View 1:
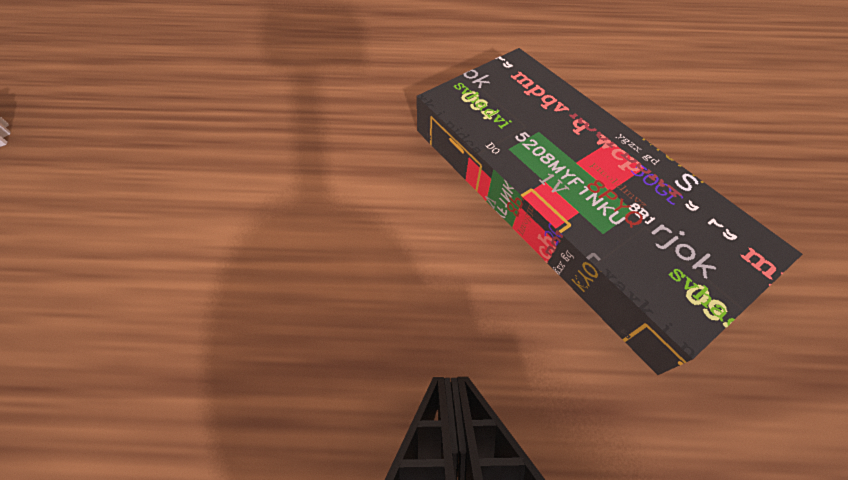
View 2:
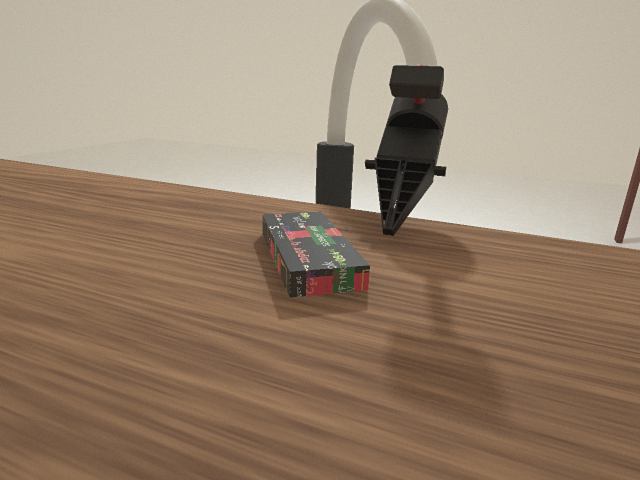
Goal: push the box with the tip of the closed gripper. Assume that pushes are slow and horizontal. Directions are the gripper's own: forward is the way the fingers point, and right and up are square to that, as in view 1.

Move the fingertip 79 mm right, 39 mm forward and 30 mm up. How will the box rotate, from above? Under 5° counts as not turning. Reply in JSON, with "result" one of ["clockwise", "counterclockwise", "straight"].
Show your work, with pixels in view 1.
The push goes from (450, 390) to (636, 263).
In view 1, it goes mostly right.
The center of mass is at (575, 181). Projected to the push's height, it's at (572, 187).
The push's line passes below the center of mass.
Pushing right, below the center of mass, turns it counterclockwise.
Answer: {"result": "counterclockwise"}

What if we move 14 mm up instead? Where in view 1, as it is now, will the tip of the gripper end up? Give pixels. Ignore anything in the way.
(451, 356)
